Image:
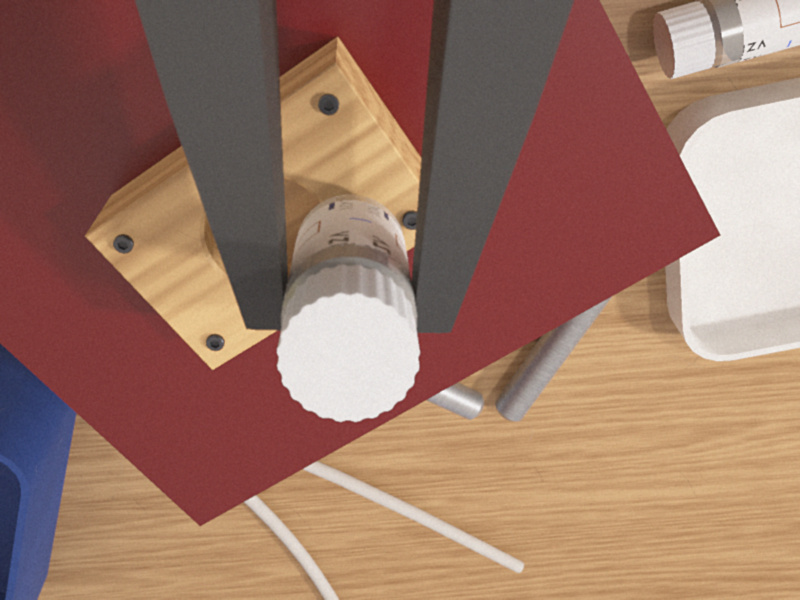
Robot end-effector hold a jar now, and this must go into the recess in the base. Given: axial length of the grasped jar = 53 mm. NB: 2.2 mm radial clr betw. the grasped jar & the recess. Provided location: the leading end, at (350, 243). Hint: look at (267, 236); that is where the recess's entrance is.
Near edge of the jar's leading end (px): (356, 202)
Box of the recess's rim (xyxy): [203, 176, 331, 291]
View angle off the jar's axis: 18°
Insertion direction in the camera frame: [-0.05, -0.49, 0.87]
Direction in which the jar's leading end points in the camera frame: [-0.05, -0.37, 0.93]
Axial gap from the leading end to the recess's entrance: 0.0034 m
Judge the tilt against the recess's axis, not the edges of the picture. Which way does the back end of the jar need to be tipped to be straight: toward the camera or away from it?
The back end needs to be tipped away from the camera.
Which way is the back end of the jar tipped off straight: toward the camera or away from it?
The back end is tipped toward the camera.
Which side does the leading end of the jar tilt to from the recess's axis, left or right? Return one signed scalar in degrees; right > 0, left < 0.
1
